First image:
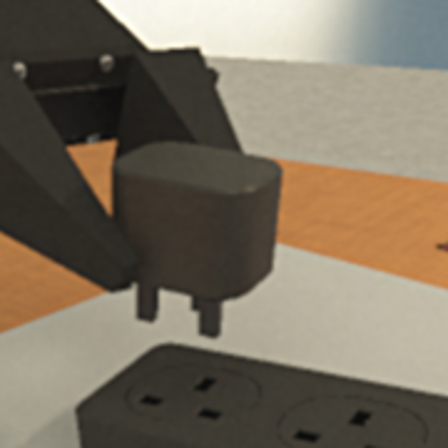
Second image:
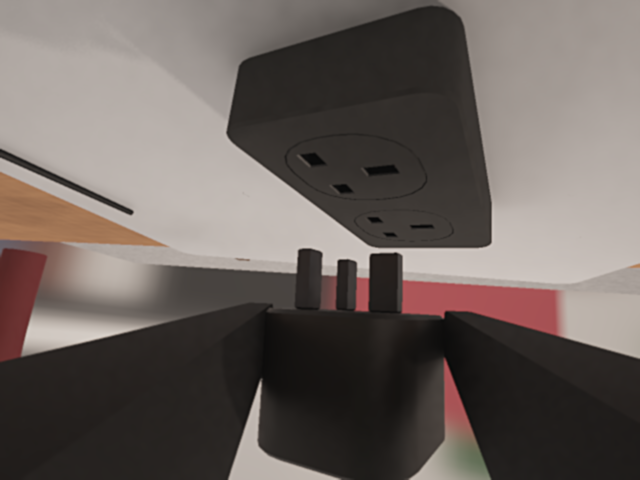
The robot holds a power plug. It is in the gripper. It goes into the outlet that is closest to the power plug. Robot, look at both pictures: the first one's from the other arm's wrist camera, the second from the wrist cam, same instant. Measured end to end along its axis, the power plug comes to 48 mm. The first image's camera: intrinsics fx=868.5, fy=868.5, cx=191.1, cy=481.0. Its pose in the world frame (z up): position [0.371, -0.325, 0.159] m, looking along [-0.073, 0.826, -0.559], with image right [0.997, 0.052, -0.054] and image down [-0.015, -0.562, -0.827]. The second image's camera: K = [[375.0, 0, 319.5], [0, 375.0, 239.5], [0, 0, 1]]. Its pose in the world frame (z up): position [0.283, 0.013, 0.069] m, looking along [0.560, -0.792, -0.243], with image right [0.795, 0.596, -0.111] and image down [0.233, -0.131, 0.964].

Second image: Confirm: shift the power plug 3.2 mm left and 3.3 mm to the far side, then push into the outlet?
No. Tilt the power plug's rear end 3.5° left and 4.6° to the near side, pivoting on its leading end. Turn it 3.6° clockwise, as seen from its rear end. Then make that move, and push it straight in.
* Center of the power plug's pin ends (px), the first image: [190, 316]
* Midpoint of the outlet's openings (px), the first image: [193, 393]
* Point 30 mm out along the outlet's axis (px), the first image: [188, 309]
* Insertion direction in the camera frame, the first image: [0.05, 0.83, 0.56]
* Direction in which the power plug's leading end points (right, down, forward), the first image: [-0.04, 0.81, 0.58]
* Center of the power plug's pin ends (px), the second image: [360, 254]
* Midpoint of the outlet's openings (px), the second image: [356, 173]
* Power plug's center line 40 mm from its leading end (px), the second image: [356, 406]
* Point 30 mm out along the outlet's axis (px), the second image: [347, 270]
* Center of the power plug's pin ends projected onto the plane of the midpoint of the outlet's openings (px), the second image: [367, 169]
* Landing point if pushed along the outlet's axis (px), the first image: [194, 387]
